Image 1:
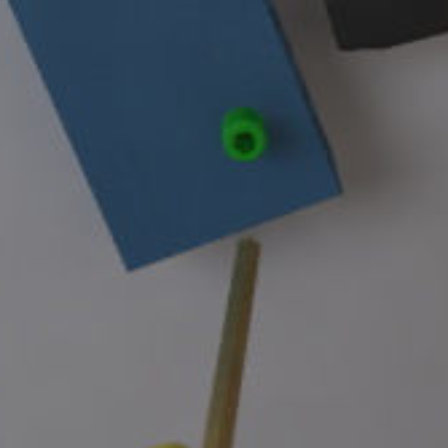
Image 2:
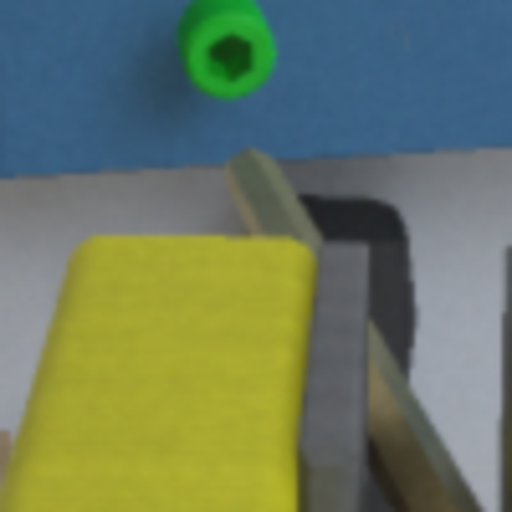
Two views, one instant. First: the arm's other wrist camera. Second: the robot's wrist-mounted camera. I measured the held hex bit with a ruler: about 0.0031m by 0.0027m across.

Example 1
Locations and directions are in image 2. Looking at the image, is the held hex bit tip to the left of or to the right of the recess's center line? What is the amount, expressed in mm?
left, 1.2 mm
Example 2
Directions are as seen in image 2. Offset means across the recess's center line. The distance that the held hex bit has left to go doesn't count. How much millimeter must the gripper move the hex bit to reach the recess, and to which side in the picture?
1.2 mm to the right
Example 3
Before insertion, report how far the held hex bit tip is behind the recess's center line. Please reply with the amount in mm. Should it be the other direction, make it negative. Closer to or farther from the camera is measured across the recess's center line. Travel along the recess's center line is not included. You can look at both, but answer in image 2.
-1.7
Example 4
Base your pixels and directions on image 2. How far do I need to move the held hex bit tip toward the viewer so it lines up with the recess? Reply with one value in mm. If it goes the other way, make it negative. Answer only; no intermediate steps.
-1.7
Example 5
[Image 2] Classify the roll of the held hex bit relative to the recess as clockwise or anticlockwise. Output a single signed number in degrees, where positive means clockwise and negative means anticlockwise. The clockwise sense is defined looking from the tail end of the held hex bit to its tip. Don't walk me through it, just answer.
0
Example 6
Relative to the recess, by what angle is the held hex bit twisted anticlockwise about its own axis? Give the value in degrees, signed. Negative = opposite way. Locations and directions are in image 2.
0
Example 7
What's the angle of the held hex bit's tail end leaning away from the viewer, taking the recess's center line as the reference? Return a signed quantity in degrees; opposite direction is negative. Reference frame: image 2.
-9
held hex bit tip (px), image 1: (248, 247)
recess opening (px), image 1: (245, 142)
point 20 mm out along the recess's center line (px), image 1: (253, 221)
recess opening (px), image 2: (230, 58)
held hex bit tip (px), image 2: (249, 172)
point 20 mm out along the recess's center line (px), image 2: (273, 176)
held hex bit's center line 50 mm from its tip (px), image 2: (405, 454)
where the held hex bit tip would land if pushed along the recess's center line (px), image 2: (204, 40)
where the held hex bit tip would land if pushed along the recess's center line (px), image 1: (240, 156)
